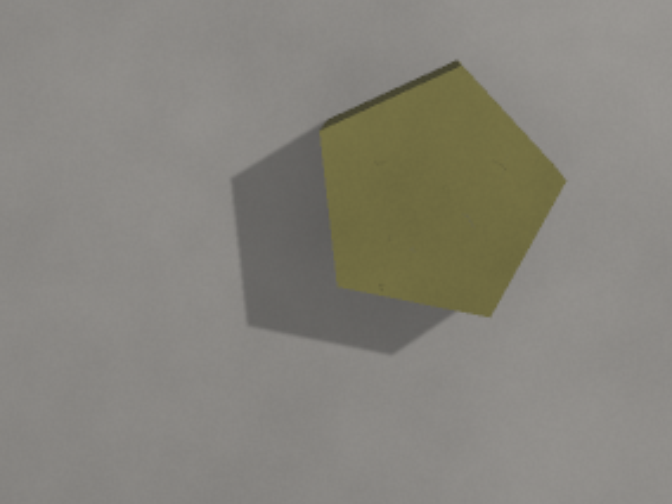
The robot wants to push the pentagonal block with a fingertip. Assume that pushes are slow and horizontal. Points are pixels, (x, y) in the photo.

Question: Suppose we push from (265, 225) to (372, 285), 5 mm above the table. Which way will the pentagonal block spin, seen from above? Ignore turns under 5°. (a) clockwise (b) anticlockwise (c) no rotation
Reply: b

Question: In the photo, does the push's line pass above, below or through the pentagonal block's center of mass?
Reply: Below it

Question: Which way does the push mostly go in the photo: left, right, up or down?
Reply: right
